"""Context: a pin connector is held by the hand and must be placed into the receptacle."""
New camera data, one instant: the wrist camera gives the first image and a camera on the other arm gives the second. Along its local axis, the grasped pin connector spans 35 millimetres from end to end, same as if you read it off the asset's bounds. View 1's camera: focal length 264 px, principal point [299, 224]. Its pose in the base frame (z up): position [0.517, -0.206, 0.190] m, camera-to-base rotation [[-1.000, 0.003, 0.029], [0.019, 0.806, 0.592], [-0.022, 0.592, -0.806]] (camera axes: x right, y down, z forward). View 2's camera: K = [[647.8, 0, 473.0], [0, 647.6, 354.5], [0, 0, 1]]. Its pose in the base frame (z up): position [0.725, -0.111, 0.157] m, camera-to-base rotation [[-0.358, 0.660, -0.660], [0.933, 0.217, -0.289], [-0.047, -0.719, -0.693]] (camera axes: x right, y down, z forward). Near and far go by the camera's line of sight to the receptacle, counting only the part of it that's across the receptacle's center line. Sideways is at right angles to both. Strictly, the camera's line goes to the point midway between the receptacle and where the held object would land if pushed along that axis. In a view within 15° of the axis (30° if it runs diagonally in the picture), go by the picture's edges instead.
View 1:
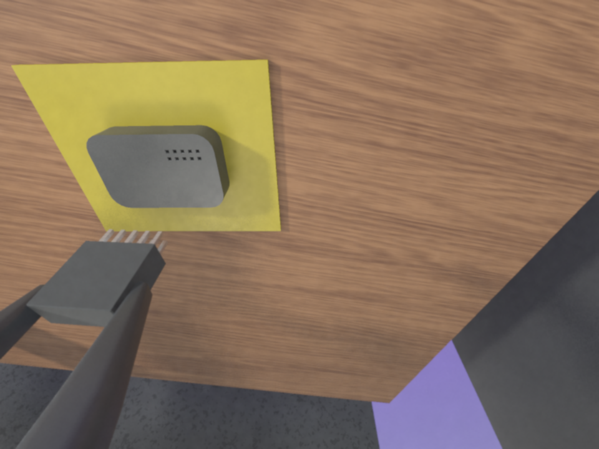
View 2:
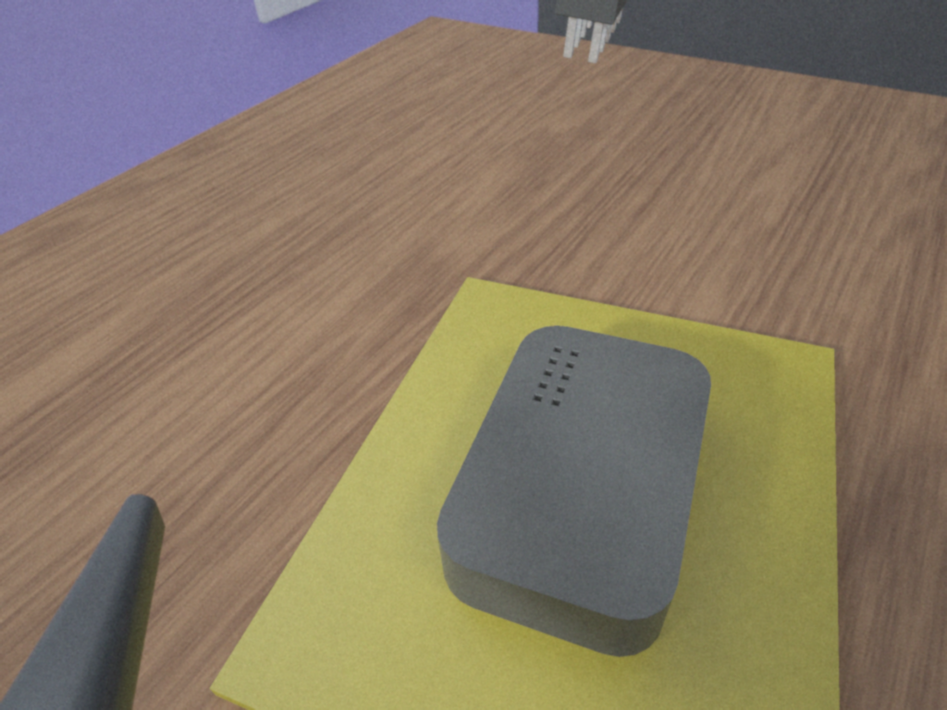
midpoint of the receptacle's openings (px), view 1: [183, 155]
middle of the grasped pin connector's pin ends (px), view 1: [139, 236]
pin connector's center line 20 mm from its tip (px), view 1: [108, 277]
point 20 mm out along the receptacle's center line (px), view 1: [171, 167]
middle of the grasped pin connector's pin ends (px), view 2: [593, 37]
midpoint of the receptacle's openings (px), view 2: [557, 374]
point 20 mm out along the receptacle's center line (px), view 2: [560, 321]
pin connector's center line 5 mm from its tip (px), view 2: [597, 12]
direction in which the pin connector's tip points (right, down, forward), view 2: [-0.03, 0.65, 0.76]
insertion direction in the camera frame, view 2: [0.05, 0.72, 0.69]
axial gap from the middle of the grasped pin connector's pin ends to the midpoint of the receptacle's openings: 85.9 mm
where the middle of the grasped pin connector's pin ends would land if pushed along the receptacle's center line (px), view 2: [569, 341]
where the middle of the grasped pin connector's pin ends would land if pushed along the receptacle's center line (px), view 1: [205, 154]

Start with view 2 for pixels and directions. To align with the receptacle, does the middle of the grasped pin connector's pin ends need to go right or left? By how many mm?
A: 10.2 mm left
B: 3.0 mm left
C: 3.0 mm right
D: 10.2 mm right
B

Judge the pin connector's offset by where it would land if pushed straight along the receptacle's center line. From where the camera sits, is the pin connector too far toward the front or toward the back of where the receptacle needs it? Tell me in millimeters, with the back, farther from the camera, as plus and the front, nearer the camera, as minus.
+14.5 mm

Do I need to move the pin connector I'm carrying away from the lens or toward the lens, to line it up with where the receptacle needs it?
I need to move it toward the lens.

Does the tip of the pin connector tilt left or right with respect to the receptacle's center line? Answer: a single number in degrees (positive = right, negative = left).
-5.4

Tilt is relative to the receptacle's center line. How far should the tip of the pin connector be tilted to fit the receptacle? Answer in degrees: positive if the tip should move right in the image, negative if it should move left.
+5.4°

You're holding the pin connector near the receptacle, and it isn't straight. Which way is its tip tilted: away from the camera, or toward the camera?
away

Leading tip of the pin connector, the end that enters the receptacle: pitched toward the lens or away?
Away
